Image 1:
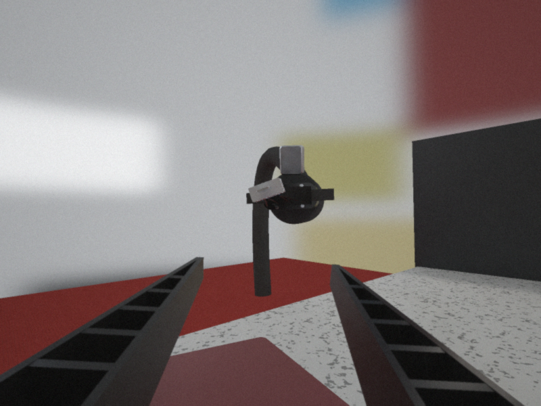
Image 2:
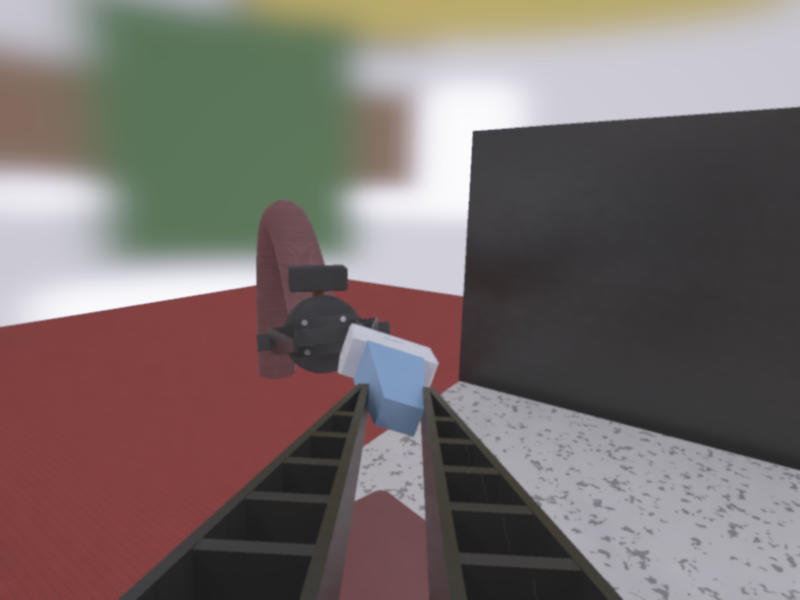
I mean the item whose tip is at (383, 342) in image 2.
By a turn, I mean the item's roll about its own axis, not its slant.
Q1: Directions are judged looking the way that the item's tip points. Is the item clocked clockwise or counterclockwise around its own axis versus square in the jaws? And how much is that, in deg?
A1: 16° clockwise
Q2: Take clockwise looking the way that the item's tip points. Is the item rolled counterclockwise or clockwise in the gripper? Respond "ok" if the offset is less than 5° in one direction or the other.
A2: clockwise
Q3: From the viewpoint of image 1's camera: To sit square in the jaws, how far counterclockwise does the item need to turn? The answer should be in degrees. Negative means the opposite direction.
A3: -16
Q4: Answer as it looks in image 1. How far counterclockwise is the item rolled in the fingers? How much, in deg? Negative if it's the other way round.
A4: 16
